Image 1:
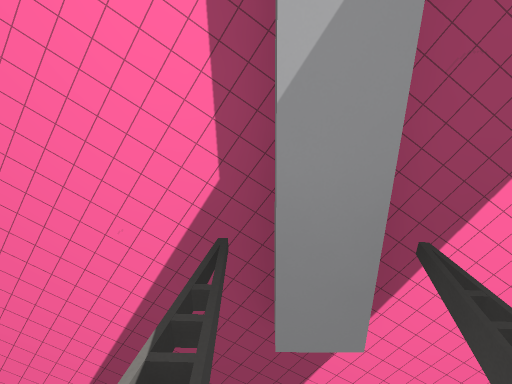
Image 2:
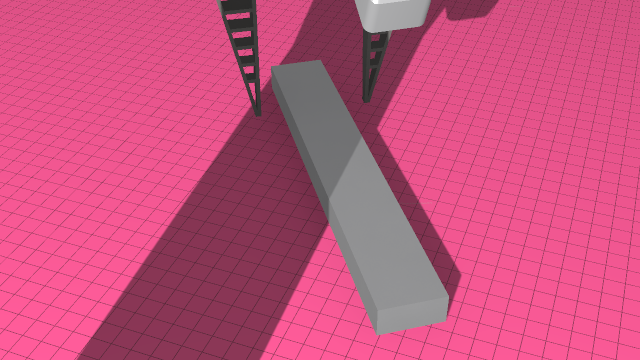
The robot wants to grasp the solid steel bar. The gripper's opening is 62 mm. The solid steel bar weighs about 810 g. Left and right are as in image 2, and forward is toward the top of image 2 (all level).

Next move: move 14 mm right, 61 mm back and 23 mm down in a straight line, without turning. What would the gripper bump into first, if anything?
The table
